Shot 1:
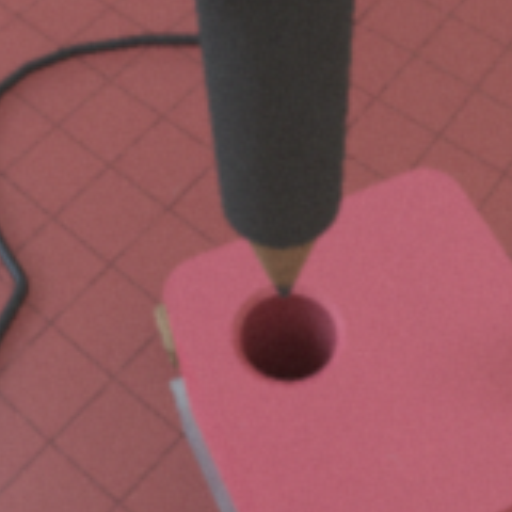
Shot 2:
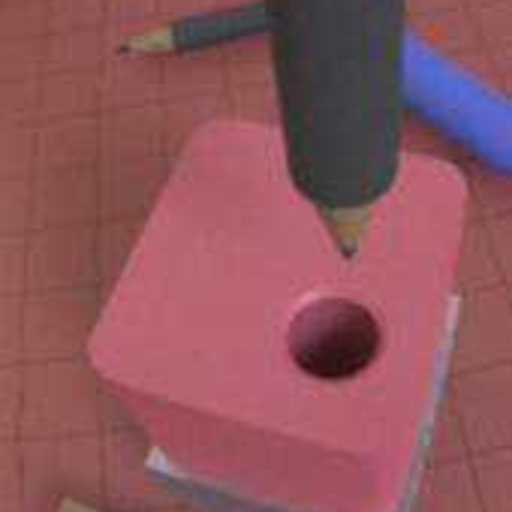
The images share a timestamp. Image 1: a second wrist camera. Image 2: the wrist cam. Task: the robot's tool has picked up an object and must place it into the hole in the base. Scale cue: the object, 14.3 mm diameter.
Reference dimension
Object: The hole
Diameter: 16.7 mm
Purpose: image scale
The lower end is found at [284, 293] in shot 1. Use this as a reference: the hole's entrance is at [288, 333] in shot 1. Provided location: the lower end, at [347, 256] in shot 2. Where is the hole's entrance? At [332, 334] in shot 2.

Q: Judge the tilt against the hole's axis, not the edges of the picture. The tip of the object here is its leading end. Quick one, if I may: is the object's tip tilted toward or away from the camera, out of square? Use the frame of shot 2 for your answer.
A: Away
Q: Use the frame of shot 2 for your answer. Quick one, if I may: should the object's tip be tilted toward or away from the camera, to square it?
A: Toward
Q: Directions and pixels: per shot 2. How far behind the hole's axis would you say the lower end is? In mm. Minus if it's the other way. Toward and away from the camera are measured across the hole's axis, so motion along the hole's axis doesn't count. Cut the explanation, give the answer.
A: 2
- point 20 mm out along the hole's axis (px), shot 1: [292, 281]
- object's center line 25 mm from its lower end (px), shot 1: [281, 197]
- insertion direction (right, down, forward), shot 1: [0.00, 0.65, 0.76]
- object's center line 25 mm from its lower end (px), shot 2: [343, 163]
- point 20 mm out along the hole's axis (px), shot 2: [326, 280]
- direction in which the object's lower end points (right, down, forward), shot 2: [0.04, 0.67, 0.74]
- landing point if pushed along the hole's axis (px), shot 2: [352, 323]
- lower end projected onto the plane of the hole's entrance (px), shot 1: [281, 354]
